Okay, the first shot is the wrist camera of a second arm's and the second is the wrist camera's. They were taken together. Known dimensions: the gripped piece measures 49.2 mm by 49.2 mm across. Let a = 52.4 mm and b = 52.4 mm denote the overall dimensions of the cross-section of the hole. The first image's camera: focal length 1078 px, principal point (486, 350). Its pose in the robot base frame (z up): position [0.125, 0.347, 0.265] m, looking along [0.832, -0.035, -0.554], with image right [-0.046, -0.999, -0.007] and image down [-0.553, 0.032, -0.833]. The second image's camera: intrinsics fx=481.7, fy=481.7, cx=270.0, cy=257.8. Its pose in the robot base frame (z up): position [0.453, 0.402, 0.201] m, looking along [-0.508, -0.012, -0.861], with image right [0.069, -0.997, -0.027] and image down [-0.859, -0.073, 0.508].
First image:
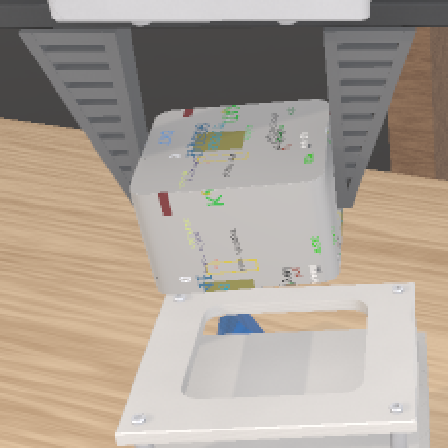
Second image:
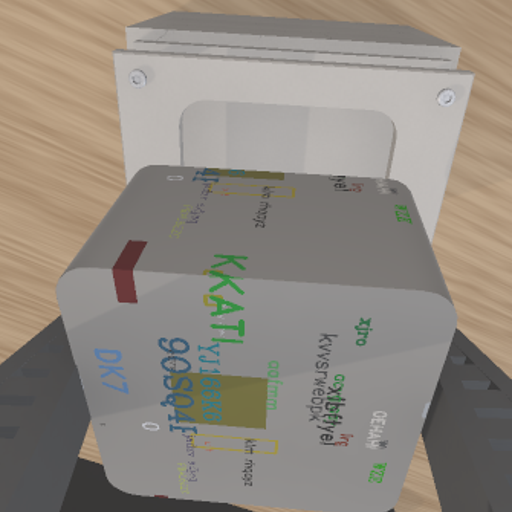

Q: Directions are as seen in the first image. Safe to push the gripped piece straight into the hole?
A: Not yet. Tilt the gripped piece's rear end 3° right and 3° farther from the camera, pivoting on its leading end. Shift the gripped piece 0.28 cm right. Then slide it straight in.

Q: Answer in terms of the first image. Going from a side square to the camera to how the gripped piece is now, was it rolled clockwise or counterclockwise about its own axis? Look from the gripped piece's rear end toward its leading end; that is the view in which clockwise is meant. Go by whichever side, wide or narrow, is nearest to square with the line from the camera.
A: Clockwise

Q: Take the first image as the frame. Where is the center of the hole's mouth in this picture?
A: (279, 345)

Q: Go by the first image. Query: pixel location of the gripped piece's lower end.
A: (255, 240)

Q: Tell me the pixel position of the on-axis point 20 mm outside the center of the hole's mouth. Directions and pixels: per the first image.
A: (272, 288)

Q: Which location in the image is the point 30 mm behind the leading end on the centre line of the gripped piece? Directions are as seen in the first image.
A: (235, 144)

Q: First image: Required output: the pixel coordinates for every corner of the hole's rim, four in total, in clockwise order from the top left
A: (205, 304), (368, 298), (363, 392), (177, 400)

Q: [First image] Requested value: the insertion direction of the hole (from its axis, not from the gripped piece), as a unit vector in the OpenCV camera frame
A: [0.01, 0.83, 0.55]

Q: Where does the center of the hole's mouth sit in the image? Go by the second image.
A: (282, 207)

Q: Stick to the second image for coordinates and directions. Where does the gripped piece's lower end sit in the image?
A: (267, 287)

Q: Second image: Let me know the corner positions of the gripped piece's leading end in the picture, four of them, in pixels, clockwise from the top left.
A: (127, 162), (419, 180), (373, 381), (156, 364)

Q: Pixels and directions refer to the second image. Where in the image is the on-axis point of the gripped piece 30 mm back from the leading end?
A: (251, 412)

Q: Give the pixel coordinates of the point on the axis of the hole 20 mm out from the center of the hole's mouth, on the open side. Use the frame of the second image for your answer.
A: (281, 244)

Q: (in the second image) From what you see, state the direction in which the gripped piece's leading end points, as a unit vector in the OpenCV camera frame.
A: [0.07, -0.56, 0.82]

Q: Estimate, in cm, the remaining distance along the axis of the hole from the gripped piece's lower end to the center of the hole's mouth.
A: 3.64 cm

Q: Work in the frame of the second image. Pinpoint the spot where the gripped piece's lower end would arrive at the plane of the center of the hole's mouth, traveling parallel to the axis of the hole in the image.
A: (271, 209)

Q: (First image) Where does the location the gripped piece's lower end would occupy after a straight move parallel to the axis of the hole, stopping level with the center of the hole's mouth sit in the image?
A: (270, 347)
